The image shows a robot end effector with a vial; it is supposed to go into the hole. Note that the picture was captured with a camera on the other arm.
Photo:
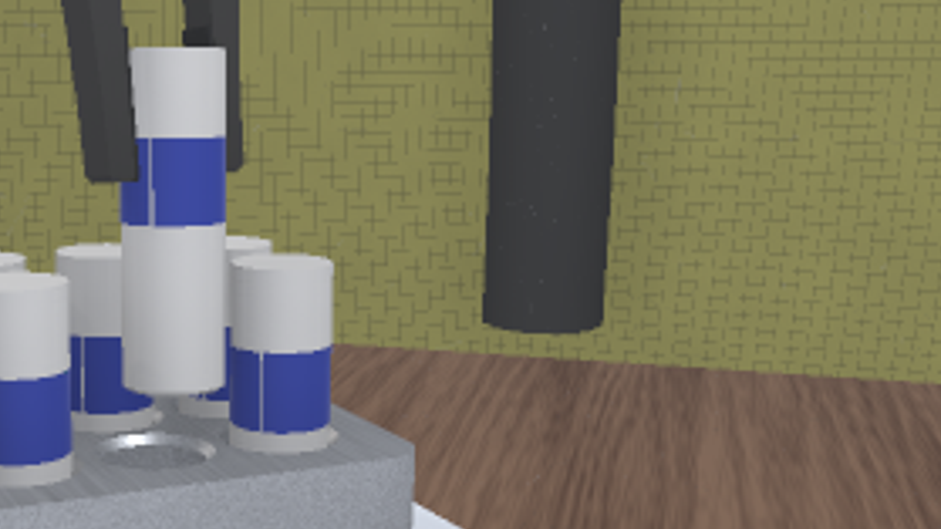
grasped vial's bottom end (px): (173, 387)
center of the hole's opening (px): (153, 450)
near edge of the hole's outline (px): (153, 466)
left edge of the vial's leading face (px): (127, 387)
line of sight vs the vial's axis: 78.6°
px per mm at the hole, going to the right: 4.5
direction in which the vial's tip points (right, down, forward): [0.01, 0.98, 0.20]
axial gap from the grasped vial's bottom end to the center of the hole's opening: 13.5 mm
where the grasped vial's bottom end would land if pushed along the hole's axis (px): (174, 445)
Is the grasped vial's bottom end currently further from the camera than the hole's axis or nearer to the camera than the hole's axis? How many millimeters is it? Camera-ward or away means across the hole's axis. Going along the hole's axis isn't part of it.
Hard to tell from this view: probably between 0.0 mm and 12.0 mm further. A closer look or another angle would help.
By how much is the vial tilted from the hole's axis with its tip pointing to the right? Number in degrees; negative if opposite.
0.1
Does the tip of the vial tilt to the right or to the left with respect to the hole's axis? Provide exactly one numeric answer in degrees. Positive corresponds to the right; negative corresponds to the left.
0.1
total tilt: 2.8°
